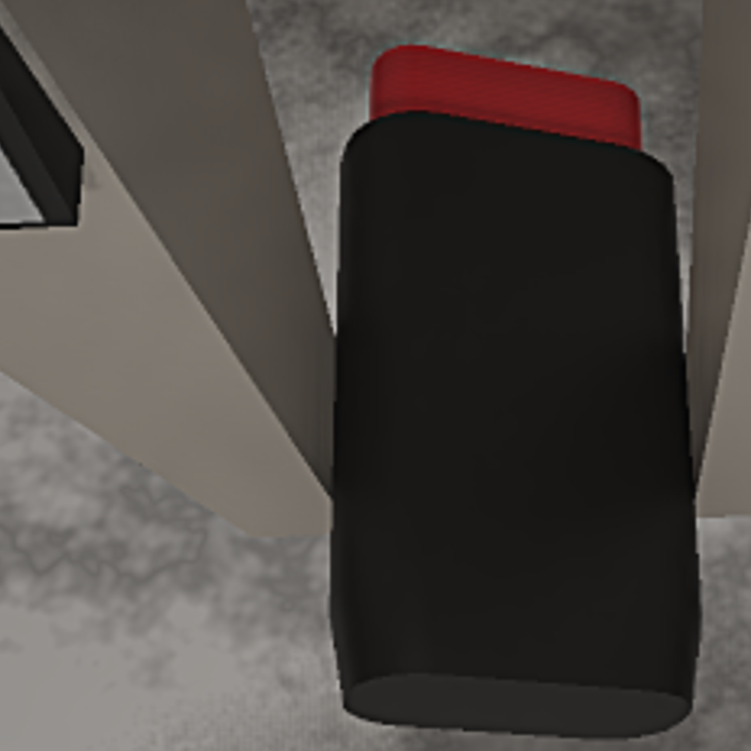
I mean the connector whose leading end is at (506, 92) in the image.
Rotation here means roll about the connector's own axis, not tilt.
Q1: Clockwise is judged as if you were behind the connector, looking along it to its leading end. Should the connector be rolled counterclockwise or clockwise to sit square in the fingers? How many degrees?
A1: 20 degrees counterclockwise

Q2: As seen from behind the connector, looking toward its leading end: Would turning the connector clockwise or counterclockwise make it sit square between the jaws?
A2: Counterclockwise
